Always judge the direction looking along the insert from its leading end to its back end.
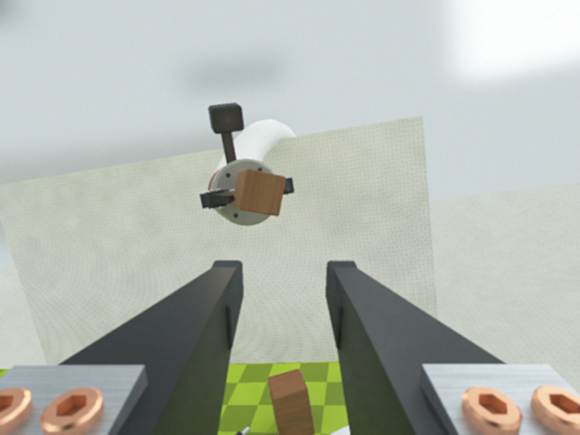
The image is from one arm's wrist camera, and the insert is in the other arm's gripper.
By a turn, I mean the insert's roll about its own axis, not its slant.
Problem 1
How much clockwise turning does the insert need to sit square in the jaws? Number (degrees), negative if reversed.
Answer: -21
